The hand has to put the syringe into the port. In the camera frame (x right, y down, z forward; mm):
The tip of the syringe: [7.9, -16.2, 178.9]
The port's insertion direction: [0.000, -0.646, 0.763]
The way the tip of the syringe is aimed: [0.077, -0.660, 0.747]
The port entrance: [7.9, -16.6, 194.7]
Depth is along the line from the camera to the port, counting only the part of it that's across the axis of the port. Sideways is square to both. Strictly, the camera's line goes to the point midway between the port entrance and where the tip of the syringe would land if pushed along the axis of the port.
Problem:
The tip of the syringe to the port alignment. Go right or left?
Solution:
Left

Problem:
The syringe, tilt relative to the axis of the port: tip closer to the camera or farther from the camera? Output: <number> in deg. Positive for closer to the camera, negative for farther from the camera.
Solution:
0.9

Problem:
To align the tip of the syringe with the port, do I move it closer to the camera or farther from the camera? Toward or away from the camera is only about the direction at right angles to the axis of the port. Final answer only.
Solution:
Farther

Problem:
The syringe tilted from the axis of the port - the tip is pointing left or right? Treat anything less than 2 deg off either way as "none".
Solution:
Right
